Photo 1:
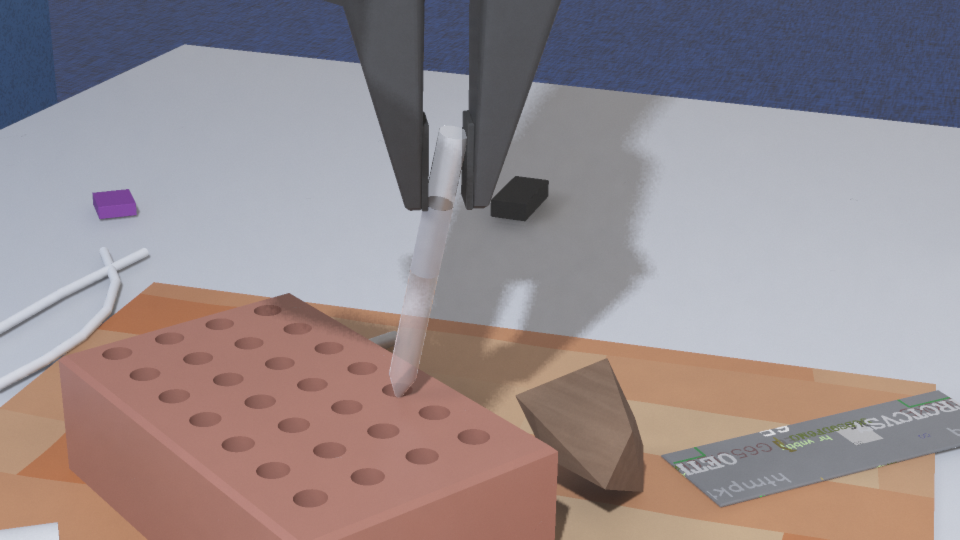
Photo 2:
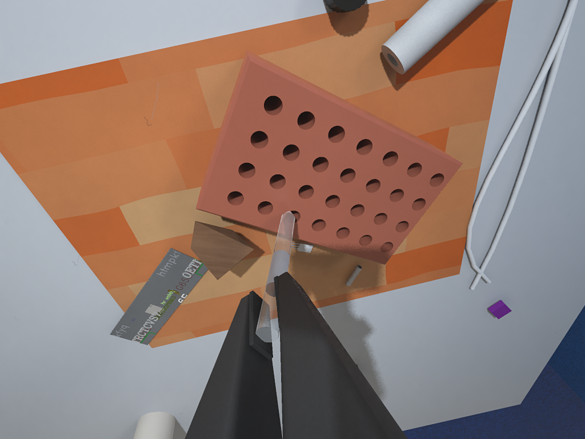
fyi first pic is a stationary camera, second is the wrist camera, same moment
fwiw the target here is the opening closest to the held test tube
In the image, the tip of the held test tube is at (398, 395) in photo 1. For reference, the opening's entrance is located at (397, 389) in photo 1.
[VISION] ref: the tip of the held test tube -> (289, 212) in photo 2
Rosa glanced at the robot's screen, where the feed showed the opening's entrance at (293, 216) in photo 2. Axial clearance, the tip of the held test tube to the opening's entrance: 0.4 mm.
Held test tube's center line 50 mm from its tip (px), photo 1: (425, 268)
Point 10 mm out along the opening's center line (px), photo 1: (397, 363)
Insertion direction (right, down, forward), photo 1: [-0.02, 0.92, 0.38]
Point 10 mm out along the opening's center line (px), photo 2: (295, 225)
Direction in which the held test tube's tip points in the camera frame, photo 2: [0.08, -0.50, 0.86]
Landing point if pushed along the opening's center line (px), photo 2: (289, 211)
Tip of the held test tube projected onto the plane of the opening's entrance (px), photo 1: (398, 396)

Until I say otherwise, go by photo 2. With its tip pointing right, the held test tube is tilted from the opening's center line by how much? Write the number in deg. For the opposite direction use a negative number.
12

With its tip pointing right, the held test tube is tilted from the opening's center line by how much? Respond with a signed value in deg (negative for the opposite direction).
12

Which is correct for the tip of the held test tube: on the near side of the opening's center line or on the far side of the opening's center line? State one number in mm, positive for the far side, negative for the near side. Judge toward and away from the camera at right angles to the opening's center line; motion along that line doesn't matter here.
-4.8

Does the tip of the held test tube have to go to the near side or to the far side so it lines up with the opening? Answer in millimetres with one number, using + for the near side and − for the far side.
-4.8

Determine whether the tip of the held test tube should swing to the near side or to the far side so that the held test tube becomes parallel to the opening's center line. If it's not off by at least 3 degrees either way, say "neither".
Near side

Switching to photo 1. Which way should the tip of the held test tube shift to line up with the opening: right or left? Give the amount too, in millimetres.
Left, 0.3 mm
